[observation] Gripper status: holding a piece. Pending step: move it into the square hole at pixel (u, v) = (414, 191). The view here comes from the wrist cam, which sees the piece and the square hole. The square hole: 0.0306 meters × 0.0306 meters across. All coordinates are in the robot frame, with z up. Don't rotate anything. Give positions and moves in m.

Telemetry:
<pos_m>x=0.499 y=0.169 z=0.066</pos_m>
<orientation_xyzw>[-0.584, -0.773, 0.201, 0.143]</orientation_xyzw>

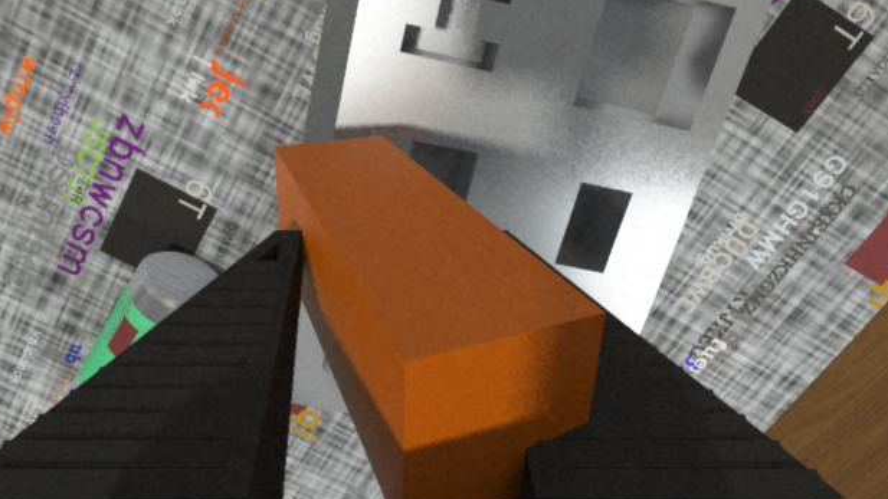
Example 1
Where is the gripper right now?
x=0.499 y=0.169 z=0.066
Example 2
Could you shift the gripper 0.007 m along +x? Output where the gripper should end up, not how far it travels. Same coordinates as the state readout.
x=0.506 y=0.169 z=0.066
